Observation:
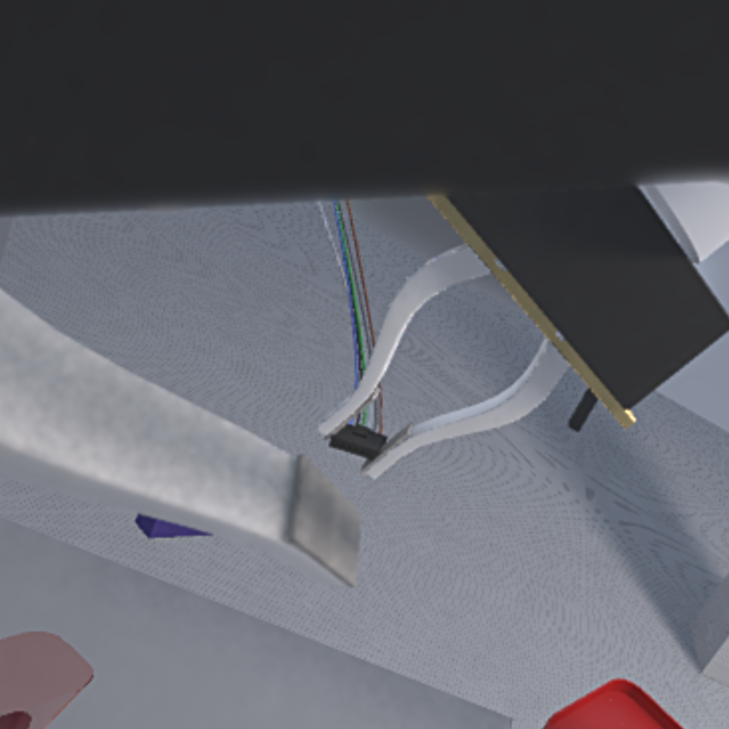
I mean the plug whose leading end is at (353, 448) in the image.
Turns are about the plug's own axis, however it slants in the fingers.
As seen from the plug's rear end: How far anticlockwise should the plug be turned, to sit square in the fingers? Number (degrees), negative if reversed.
29
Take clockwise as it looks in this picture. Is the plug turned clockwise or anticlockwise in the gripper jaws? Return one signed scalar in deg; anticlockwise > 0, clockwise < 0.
29
